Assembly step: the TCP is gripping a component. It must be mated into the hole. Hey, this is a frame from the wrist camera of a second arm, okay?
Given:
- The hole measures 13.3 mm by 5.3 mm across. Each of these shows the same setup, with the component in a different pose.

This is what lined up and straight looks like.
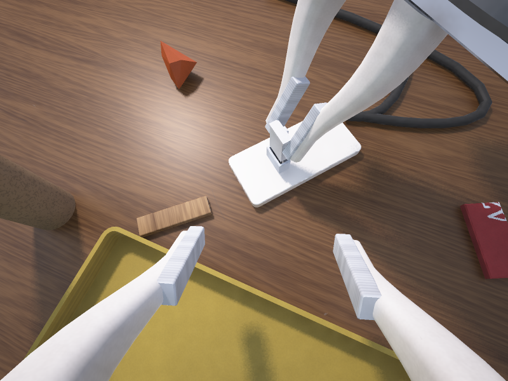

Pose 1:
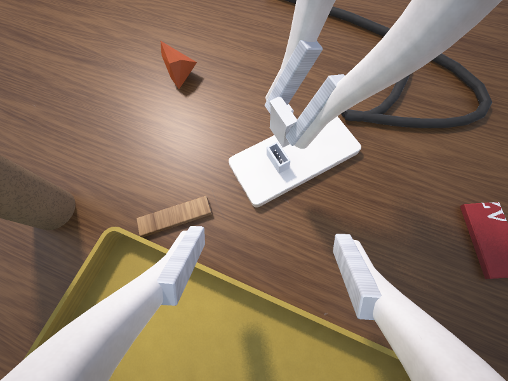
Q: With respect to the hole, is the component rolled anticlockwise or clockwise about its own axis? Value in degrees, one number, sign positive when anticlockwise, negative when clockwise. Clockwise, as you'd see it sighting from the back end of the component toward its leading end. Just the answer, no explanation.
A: 0.0
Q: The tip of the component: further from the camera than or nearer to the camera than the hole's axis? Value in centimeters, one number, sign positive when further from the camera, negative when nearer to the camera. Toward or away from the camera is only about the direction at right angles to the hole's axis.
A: -0.46
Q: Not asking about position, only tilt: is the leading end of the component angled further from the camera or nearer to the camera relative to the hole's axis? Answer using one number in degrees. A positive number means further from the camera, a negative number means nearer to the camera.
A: 3.5

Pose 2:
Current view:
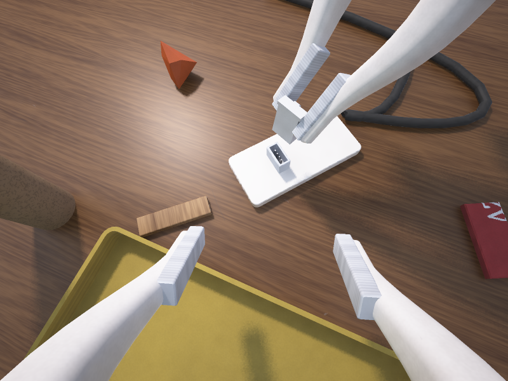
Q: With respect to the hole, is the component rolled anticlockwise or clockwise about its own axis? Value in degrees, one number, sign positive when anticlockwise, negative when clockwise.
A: 16.5
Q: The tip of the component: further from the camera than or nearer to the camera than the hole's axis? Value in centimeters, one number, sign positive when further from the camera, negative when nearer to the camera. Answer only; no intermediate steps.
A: 0.15
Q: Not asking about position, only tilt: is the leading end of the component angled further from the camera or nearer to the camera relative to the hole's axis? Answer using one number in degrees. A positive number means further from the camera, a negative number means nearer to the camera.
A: -4.8

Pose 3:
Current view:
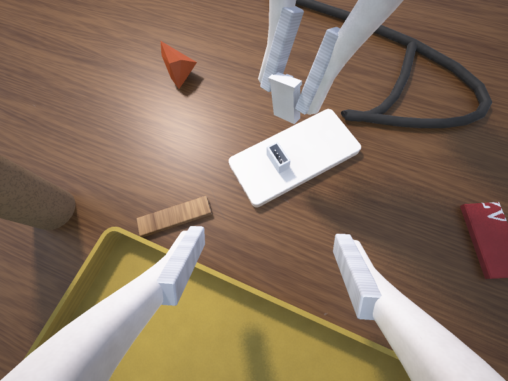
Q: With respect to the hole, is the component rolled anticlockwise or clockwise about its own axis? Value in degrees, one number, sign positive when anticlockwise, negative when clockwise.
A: 21.2
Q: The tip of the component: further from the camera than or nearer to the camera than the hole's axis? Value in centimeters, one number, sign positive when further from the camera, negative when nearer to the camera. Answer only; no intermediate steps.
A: 0.51
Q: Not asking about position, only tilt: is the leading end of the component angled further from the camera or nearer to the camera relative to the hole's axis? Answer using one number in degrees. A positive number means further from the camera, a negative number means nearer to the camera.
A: -11.5

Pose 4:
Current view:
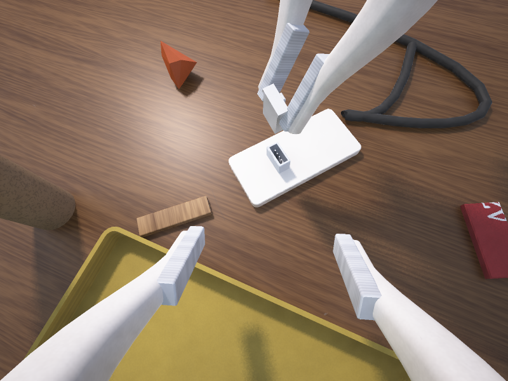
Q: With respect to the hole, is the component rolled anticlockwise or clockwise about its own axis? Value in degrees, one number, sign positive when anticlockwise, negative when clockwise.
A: -1.4
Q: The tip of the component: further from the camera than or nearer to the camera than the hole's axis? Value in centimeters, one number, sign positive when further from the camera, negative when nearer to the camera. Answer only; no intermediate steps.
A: 0.33
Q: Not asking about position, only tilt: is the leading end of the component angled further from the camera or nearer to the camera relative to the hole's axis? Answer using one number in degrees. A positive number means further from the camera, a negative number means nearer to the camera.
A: 9.7
